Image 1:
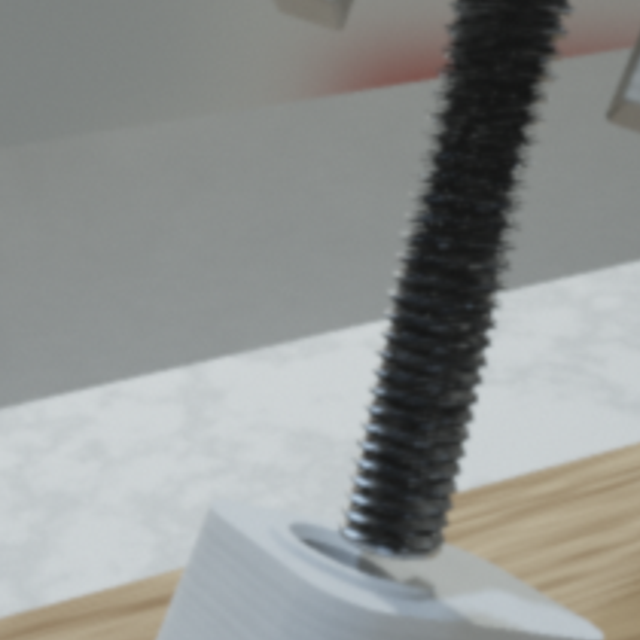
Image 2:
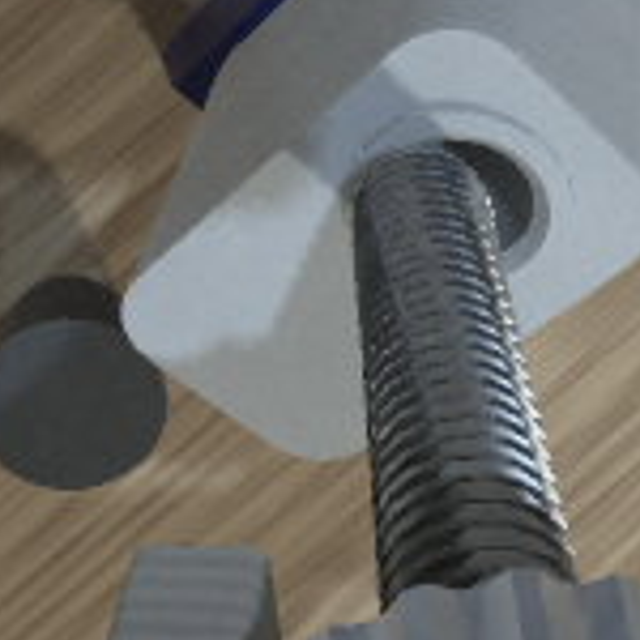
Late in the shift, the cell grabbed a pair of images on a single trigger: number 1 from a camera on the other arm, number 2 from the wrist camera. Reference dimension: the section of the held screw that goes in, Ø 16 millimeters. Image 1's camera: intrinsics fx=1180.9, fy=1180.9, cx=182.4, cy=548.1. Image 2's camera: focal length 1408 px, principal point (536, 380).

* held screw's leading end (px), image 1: (389, 542)
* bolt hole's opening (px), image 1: (352, 552)
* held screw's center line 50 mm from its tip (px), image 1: (468, 195)
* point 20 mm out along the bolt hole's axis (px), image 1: (405, 430)
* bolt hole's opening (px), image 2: (460, 212)
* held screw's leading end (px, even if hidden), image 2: (420, 208)
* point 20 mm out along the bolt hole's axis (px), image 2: (444, 320)
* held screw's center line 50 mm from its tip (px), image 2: (463, 494)
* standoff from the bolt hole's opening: 4 mm
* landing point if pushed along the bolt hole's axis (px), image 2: (424, 187)
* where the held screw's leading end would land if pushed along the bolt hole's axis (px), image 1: (378, 567)

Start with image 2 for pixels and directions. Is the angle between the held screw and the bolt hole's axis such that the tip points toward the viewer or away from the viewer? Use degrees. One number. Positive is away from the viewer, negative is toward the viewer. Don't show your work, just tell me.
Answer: 8

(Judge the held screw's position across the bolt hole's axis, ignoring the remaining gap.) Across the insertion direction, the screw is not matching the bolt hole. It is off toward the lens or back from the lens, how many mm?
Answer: Toward the lens, 3 mm.

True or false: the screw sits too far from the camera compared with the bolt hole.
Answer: False

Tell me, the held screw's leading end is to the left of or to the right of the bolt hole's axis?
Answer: left

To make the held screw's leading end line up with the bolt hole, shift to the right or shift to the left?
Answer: right

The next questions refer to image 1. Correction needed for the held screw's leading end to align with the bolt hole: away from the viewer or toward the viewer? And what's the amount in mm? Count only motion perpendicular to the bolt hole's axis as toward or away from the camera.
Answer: away, 3 mm
